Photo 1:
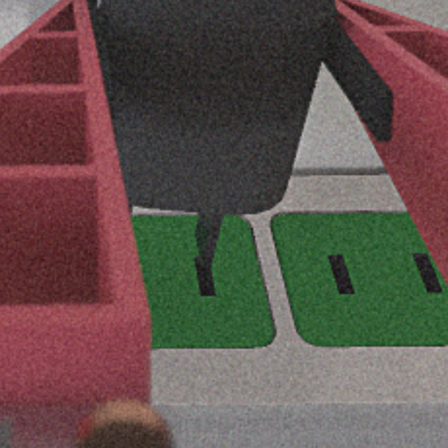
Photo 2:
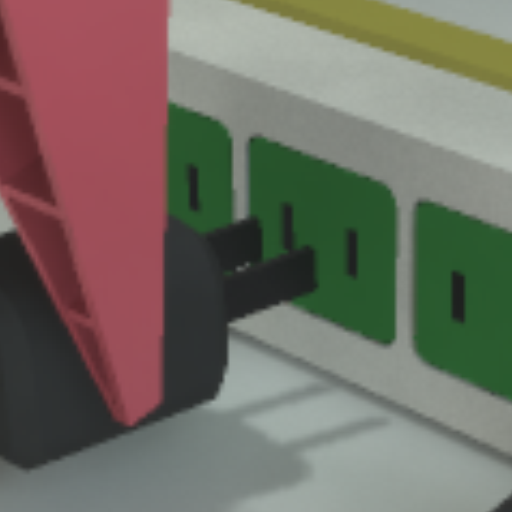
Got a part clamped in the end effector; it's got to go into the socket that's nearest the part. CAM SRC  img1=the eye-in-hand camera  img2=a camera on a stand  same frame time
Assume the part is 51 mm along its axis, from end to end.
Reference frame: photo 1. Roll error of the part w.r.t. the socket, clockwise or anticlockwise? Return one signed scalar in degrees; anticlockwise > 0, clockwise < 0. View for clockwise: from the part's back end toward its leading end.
0
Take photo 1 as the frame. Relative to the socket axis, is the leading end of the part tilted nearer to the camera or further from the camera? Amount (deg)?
5° nearer
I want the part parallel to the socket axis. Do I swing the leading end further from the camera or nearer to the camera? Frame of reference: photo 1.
Further
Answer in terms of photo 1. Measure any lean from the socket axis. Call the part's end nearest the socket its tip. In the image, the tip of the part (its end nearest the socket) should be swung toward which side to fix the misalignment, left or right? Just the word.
right
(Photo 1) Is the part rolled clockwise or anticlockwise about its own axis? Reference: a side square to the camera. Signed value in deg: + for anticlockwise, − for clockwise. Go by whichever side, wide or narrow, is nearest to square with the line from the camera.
15
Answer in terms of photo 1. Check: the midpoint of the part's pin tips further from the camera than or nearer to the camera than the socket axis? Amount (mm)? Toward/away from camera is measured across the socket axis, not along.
0.6 mm nearer
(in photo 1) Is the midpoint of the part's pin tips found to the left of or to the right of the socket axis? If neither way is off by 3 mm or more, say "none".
none
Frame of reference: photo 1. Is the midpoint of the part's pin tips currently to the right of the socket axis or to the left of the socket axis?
Left
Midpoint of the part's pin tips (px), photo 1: [158, 248]
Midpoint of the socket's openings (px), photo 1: [161, 276]
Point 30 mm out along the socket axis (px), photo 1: [170, 125]
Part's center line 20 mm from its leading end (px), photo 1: [181, 140]
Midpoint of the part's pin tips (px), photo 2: [287, 251]
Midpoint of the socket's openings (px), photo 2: [319, 240]
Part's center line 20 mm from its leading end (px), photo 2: [164, 296]
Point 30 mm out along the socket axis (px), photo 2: [152, 302]
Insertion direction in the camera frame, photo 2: [0.81, -0.28, 0.52]
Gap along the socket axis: 6.6 mm
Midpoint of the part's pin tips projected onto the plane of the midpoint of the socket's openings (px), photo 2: [322, 238]
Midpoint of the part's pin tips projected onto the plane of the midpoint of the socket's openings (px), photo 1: [157, 278]
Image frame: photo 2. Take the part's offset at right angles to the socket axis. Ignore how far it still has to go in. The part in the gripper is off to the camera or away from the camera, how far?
To the camera, 0.9 mm.
